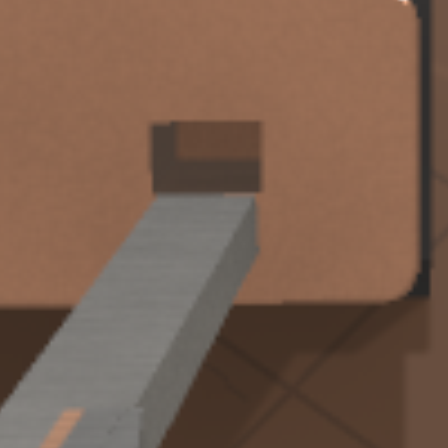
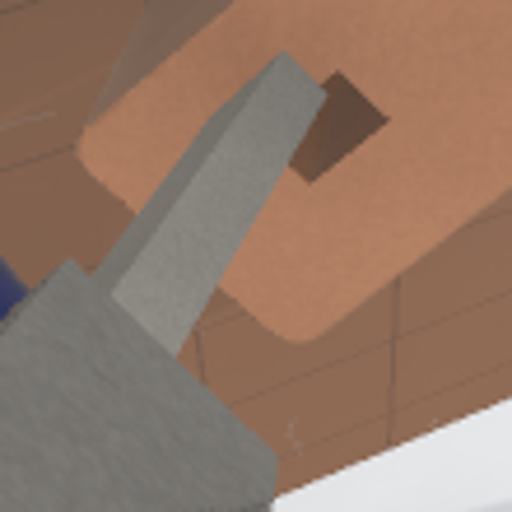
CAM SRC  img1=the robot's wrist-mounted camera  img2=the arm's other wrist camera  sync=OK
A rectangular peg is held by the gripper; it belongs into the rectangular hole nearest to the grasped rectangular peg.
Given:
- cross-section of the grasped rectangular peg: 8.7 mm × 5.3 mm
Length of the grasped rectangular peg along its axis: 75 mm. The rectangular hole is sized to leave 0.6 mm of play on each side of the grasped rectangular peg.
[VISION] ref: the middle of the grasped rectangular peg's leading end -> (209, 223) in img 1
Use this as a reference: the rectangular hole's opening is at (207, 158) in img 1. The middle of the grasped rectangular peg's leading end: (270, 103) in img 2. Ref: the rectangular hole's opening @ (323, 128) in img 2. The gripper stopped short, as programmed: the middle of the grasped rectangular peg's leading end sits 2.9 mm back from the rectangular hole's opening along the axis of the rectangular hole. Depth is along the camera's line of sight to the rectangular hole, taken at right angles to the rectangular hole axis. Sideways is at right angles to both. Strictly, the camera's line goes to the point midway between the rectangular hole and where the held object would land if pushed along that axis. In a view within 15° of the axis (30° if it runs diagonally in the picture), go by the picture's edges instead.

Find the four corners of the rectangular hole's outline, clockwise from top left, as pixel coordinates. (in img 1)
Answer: (150, 122), (262, 121), (263, 193), (151, 194)

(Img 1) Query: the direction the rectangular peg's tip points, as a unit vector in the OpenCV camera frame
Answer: [-0.02, -0.26, 0.97]

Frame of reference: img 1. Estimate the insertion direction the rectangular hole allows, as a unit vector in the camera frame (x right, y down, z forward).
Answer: [-0.13, -0.10, 0.99]

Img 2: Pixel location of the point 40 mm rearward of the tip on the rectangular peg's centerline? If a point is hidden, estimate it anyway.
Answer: (155, 275)

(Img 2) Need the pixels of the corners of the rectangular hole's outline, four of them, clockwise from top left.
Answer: (256, 136), (337, 70), (390, 120), (309, 185)

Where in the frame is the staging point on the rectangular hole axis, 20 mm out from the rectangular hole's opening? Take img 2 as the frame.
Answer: (288, 249)

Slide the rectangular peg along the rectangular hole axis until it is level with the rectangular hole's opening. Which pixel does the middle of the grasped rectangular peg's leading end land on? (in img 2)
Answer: (275, 88)

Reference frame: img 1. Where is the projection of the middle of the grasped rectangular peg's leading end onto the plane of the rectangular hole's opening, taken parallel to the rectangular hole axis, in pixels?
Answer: (211, 218)

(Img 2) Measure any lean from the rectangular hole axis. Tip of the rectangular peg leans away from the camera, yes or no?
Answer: Yes

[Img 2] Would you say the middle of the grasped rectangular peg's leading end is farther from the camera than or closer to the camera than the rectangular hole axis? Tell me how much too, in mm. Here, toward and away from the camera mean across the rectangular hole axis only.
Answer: Closer, 2.4 mm

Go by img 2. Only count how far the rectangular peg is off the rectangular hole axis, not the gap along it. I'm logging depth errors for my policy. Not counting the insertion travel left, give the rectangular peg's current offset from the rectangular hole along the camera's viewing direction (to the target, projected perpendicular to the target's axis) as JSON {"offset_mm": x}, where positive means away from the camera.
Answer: {"offset_mm": -2.4}

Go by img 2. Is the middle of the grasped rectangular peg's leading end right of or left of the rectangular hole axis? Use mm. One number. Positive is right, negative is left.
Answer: -4.9

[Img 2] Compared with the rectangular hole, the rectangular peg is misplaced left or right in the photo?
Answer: Left

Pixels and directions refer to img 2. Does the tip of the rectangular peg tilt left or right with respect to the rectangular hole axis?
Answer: Right

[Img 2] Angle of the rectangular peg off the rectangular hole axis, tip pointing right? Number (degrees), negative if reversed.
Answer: +5
